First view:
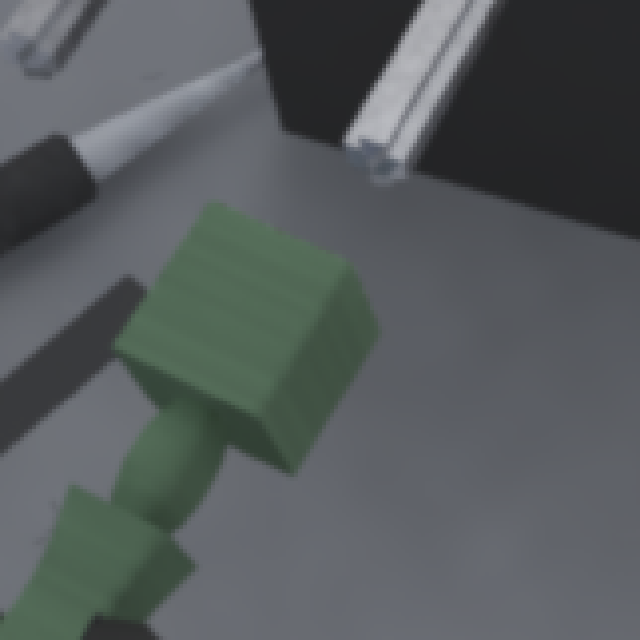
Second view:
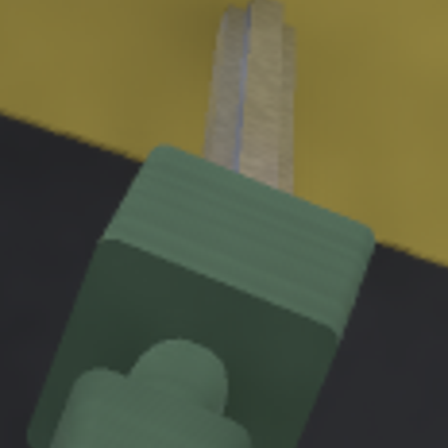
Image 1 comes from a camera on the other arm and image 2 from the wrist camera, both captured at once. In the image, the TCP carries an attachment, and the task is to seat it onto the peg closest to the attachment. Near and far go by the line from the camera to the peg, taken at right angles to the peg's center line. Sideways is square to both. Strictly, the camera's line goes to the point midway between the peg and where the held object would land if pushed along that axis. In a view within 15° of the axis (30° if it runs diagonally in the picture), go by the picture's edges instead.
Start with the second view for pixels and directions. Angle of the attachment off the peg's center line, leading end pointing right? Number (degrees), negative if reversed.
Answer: +9
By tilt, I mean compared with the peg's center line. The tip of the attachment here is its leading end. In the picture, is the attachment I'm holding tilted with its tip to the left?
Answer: No
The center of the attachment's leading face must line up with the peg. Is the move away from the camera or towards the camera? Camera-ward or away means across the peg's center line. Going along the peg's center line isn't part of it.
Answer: away
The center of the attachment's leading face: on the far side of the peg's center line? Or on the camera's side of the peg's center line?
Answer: camera's side
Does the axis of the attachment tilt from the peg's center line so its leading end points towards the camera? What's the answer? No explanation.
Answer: yes
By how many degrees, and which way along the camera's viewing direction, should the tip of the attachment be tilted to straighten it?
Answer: 7° away from the camera
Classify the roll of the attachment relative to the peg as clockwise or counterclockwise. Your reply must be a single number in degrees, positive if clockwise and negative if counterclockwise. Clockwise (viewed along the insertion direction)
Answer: +1
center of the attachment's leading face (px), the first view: (298, 266)
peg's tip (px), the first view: (369, 172)
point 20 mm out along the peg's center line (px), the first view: (271, 344)
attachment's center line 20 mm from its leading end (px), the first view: (177, 457)
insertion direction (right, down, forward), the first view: [0.38, -0.78, 0.49]
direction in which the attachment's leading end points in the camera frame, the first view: [0.47, -0.82, 0.33]
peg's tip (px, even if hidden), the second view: (241, 248)
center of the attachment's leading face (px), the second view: (227, 285)
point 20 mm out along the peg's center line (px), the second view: (234, 343)
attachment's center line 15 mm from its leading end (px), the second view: (181, 386)
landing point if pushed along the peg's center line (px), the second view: (232, 229)
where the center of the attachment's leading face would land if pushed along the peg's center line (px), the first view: (357, 162)
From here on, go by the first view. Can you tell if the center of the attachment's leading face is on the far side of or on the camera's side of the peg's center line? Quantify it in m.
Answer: 0.001 m to the camera's side
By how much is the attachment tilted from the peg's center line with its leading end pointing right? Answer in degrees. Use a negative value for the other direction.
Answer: +2
